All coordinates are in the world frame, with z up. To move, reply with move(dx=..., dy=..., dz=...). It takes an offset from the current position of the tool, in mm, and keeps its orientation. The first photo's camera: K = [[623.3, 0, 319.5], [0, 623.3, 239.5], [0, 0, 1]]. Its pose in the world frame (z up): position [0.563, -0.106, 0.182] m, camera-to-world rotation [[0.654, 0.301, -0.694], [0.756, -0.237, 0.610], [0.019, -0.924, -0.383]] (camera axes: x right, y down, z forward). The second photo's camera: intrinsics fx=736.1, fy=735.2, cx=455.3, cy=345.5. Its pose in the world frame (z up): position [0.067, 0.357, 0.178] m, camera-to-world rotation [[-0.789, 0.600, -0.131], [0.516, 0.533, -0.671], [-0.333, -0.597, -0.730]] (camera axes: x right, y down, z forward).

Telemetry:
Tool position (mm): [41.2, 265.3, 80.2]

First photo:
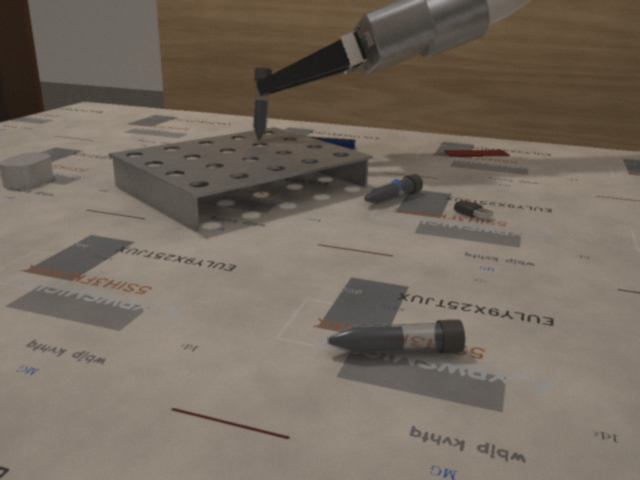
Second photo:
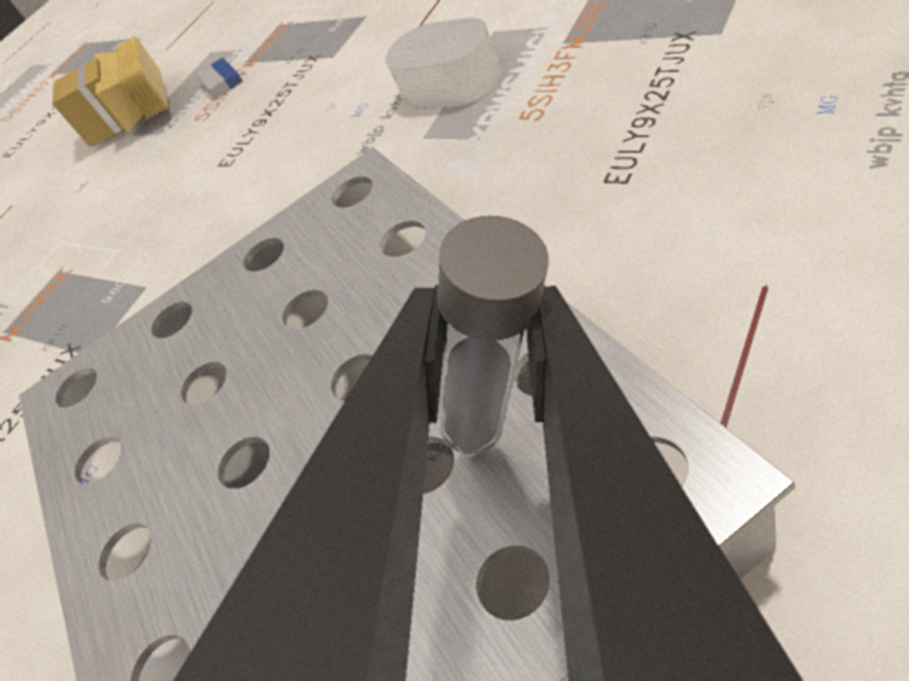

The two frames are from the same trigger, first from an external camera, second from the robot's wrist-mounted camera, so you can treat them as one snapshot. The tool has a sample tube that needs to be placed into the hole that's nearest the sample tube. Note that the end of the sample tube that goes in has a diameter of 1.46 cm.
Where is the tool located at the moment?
[41.2, 265.3, 80.2]
